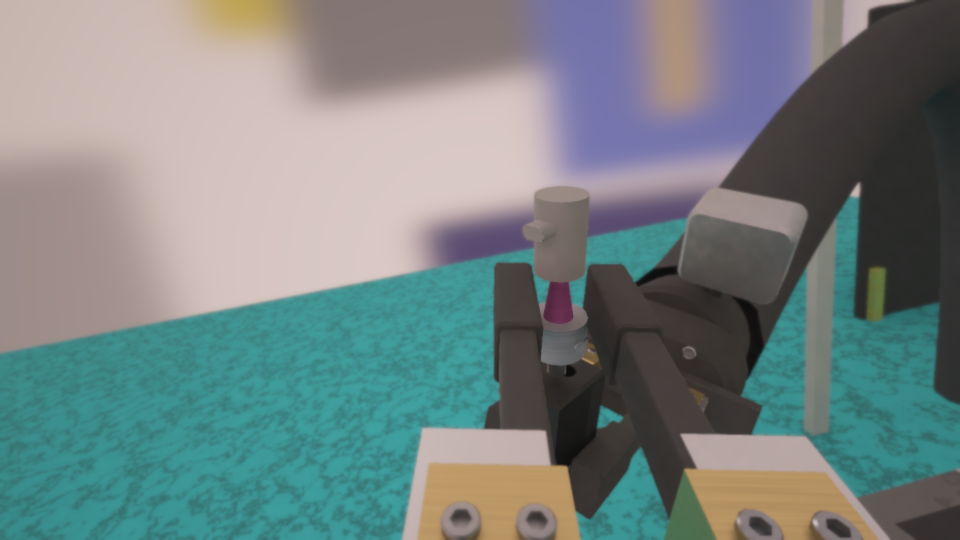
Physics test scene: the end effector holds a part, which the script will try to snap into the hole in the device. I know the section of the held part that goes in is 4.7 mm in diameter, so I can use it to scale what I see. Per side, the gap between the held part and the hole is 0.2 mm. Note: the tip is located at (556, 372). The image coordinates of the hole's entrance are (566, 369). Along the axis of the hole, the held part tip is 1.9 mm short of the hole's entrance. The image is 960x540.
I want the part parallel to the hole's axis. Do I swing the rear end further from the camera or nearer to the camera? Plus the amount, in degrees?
1° further
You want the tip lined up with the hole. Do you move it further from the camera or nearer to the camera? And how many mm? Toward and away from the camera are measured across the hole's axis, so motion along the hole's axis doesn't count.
3.9 mm further
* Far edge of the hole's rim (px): (566, 363)
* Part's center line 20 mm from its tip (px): (558, 305)
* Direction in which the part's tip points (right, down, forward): [0.05, 0.90, 0.44]
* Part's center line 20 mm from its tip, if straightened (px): (563, 304)
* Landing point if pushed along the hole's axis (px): (556, 377)
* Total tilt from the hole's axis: 3°
